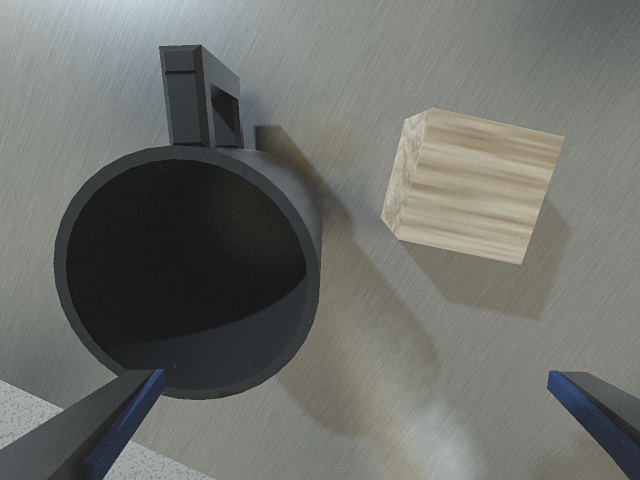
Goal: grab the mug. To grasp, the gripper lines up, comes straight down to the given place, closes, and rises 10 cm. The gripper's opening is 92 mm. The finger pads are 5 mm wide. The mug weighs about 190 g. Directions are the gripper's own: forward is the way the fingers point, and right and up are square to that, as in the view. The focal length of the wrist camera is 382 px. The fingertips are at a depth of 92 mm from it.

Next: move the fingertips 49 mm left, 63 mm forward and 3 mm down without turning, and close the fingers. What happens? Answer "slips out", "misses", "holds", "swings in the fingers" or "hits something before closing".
holds

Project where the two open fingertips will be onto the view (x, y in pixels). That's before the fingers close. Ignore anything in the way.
[110, 293] and [335, 293]

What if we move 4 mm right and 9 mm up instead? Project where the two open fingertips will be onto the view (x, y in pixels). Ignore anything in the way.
[178, 344] and [567, 345]

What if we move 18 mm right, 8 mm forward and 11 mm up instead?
[245, 321] and [606, 322]

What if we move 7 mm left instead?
[135, 376] and [515, 378]

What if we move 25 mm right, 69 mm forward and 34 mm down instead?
[293, 356] and [504, 357]

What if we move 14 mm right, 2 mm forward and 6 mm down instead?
[225, 394] and [593, 396]

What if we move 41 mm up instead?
[148, 210] and [571, 209]
